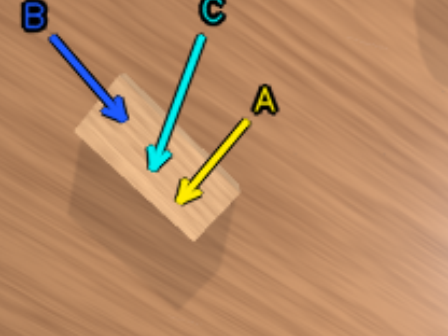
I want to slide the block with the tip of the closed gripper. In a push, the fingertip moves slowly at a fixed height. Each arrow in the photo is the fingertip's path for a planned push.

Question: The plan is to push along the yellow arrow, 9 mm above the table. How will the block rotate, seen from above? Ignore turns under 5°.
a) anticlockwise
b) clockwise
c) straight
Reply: b
